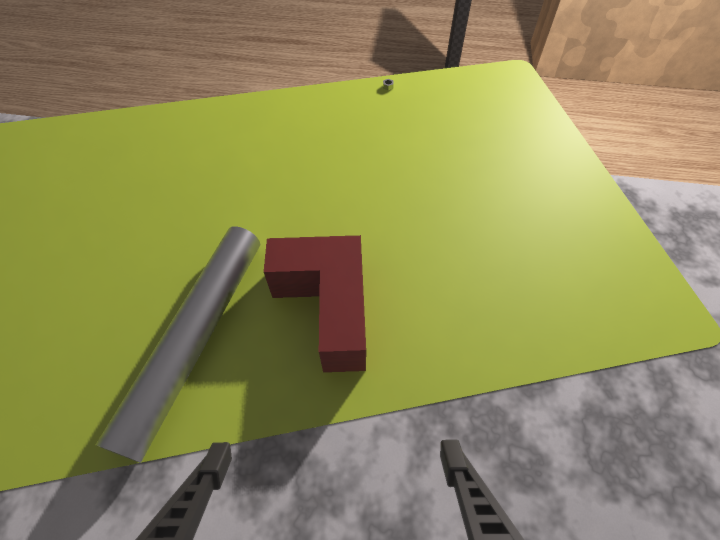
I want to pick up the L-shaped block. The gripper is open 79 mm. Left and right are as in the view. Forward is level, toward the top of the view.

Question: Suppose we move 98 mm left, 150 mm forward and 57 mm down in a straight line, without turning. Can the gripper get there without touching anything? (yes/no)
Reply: no
